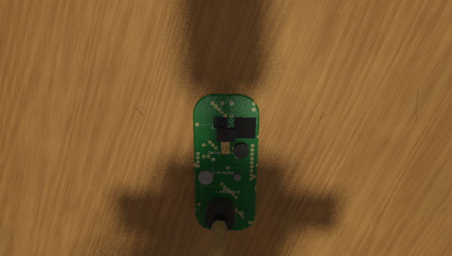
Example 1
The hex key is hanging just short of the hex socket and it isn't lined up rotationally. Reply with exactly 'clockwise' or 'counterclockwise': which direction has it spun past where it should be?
clockwise
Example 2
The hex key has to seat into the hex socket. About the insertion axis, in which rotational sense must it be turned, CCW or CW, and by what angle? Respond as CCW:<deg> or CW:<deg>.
CCW:8.5
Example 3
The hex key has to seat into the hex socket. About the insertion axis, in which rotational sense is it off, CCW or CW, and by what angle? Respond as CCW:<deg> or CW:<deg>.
CW:8.5
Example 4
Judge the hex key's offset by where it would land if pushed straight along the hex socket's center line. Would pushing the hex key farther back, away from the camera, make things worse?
No
